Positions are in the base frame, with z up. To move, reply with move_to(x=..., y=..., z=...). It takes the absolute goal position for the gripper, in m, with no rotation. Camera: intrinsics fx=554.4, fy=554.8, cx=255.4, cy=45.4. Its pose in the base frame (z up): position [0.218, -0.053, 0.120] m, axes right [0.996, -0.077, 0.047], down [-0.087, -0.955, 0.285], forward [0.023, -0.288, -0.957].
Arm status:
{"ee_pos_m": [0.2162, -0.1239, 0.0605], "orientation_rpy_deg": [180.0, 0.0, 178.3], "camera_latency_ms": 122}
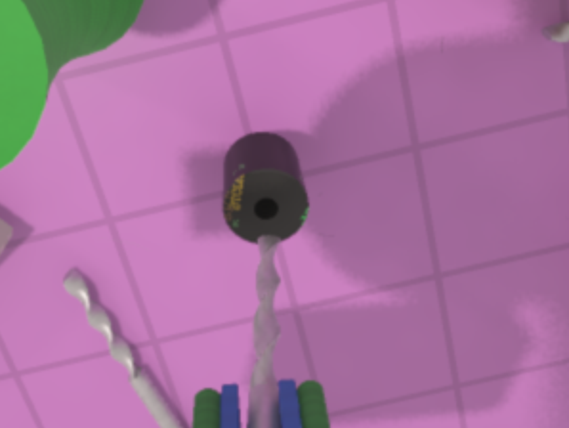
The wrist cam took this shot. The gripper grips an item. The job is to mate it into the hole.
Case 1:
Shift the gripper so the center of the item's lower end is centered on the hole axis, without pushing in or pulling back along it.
move_to(x=0.2161, y=-0.1204, z=0.0605)
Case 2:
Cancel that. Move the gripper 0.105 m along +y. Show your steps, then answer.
Now at [0.2162, -0.1239, 0.0605]
Move by [0.0000, 0.1050, 0.0000]
x: 0.2162 + 0.0000 = 0.2162
y: -0.1239 + 0.1050 = -0.0189
z: 0.0605 + 0.0000 = 0.0605
Answer: move_to(x=0.2162, y=-0.0189, z=0.0605)
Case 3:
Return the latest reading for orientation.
[180.0, 0.0, 178.3]
